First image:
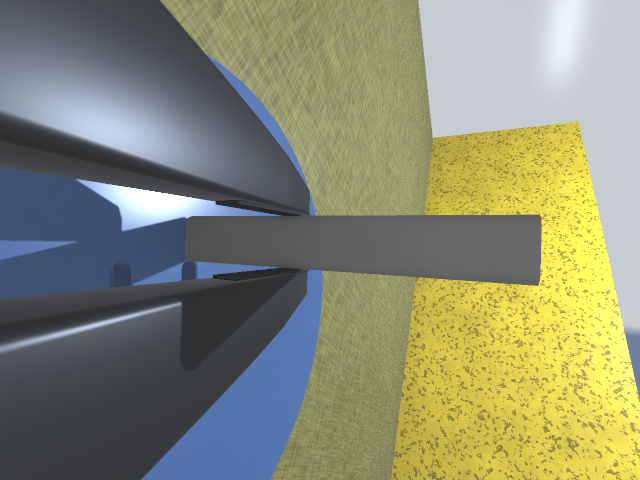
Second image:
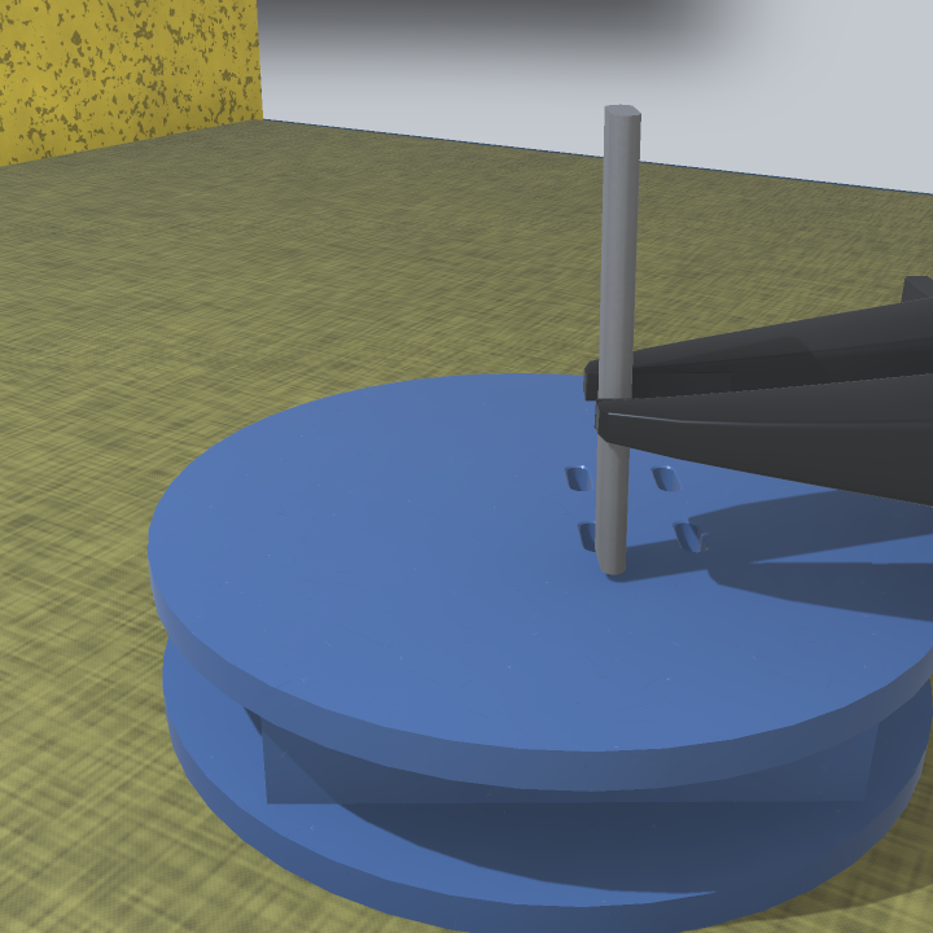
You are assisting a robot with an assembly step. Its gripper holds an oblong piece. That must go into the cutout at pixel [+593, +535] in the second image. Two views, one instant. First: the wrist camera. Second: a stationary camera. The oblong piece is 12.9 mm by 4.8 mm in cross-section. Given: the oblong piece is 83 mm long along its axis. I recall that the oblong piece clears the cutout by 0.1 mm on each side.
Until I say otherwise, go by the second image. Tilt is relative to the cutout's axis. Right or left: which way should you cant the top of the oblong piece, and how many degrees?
Right, 2 degrees
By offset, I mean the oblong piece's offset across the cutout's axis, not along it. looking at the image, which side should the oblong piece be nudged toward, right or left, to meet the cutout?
left
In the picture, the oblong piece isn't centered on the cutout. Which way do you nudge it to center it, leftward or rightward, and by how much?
Leftward, 3 mm
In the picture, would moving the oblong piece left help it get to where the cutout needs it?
Yes
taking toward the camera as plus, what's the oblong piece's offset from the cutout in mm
+12 mm
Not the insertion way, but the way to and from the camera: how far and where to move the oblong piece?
12 mm farther from the camera
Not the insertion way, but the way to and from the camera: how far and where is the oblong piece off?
12 mm too close to the camera
